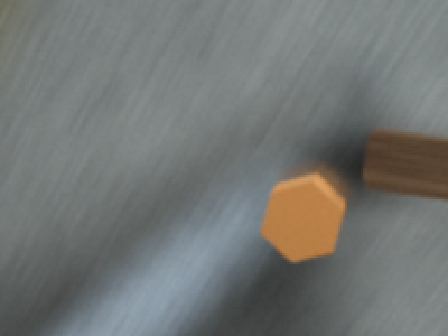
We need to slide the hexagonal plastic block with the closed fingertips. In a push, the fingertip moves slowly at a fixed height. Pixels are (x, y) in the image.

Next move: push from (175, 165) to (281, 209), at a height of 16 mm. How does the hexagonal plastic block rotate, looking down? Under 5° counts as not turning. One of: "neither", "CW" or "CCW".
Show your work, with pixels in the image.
In the image, it goes mostly right.
The center of mass is at (304, 216).
The push's line passes through the center of mass.
Pushing right, through the center of mass, slides it with almost no turn.
Answer: neither
